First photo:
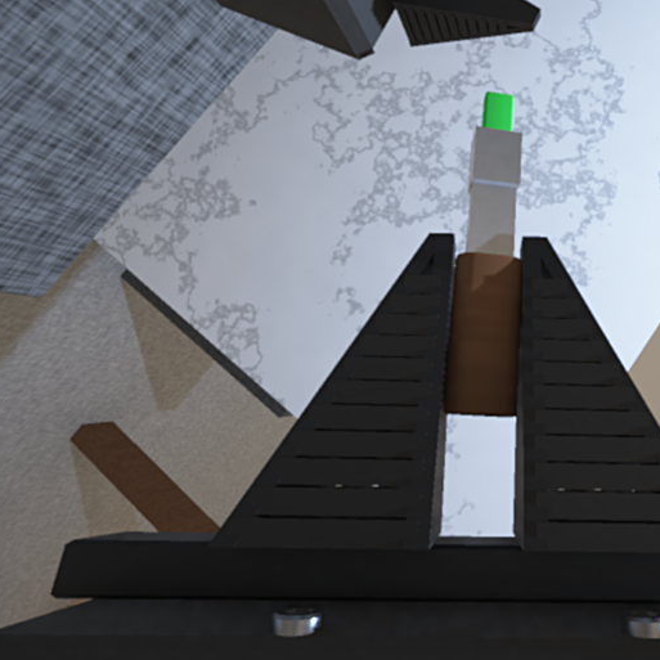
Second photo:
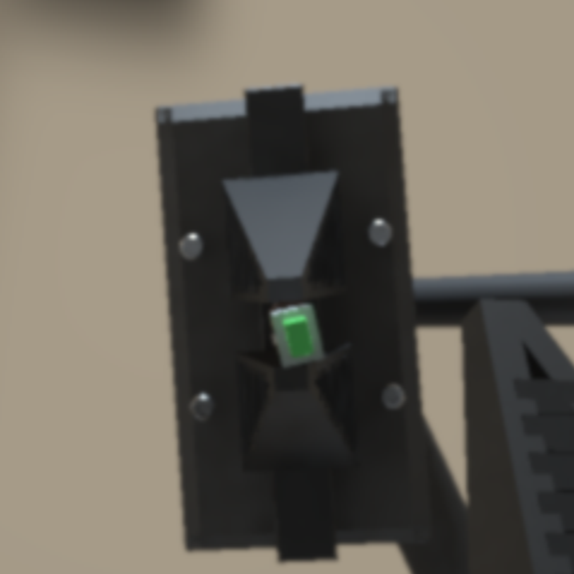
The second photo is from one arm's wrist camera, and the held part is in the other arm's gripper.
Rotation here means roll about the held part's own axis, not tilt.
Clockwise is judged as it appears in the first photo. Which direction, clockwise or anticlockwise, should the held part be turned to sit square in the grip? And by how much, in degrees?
Anticlockwise, 9 deg
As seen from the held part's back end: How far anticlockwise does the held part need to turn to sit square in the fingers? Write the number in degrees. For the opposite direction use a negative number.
+9
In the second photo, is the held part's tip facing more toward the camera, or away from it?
Toward
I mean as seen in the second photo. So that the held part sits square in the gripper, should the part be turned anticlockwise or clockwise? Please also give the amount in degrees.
Clockwise, 9 deg
